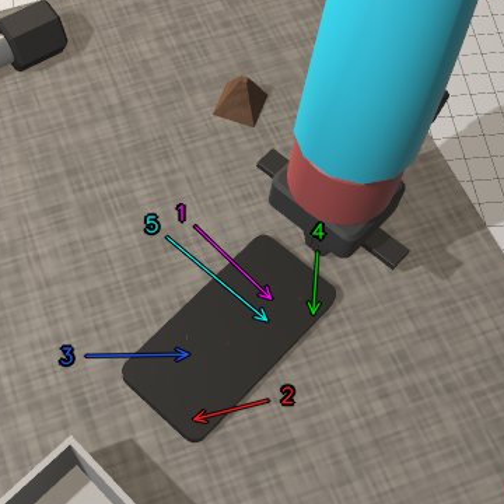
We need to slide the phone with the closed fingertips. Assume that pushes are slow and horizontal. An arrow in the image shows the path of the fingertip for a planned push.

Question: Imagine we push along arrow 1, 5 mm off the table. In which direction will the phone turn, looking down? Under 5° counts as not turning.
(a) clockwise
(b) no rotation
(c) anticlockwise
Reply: a
